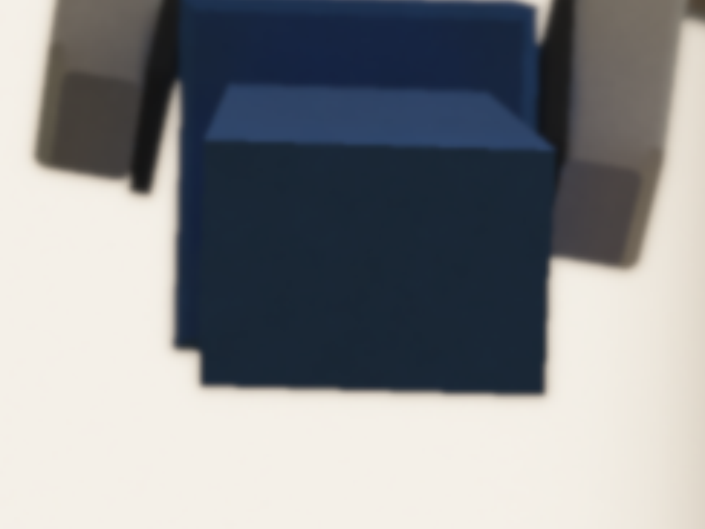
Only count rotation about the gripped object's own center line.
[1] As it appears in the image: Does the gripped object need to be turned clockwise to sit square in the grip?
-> Yes
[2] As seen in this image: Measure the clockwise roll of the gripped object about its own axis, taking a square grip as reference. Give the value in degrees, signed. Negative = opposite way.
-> -8
